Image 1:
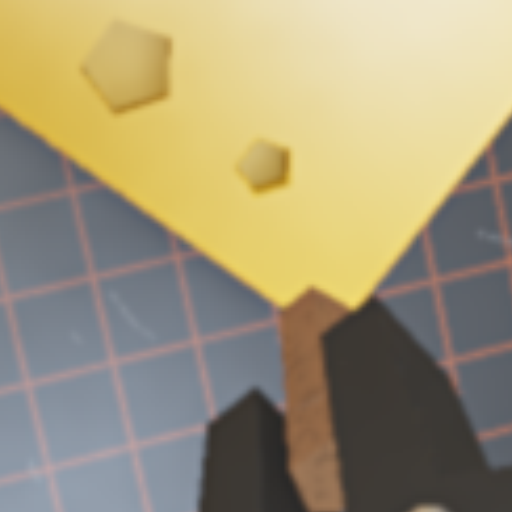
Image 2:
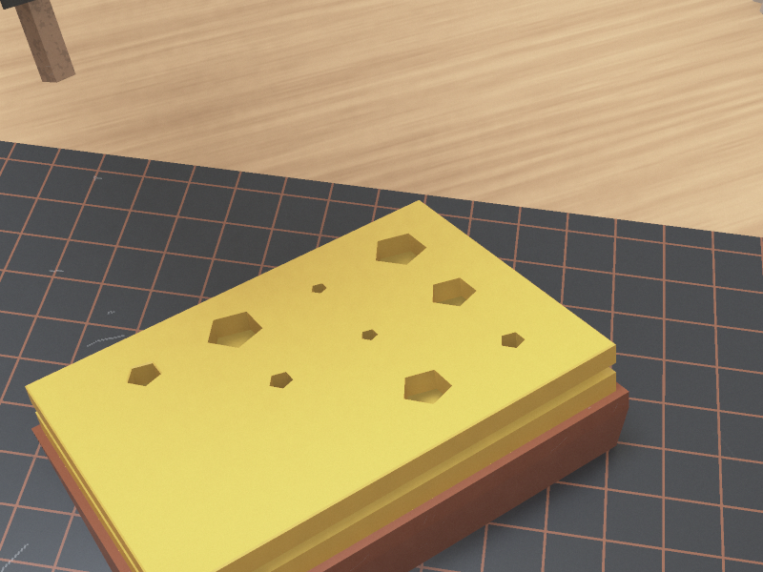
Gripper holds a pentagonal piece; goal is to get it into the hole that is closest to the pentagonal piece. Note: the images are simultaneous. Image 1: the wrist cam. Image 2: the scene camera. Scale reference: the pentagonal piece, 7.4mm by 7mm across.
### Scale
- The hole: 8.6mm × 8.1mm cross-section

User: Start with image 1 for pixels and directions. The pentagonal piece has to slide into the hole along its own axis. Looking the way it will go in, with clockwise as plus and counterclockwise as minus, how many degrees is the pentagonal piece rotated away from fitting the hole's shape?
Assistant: +11°
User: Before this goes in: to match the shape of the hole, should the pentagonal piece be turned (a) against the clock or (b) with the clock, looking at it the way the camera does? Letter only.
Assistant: a
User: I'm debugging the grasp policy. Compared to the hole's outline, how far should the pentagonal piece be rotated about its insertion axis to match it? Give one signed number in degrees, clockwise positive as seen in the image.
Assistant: -11°
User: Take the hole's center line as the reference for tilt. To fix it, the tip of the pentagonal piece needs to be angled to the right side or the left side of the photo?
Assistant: It needs to be angled to the left side.
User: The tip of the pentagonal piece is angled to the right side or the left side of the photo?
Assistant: It is angled to the right side.
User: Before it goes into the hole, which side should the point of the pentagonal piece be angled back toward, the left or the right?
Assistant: It should be angled back toward the left.
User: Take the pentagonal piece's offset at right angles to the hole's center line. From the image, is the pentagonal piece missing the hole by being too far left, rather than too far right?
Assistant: Yes
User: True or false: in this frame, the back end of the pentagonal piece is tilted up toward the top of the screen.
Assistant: False
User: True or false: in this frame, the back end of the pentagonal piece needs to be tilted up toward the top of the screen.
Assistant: True
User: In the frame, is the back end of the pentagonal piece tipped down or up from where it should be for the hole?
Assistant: down
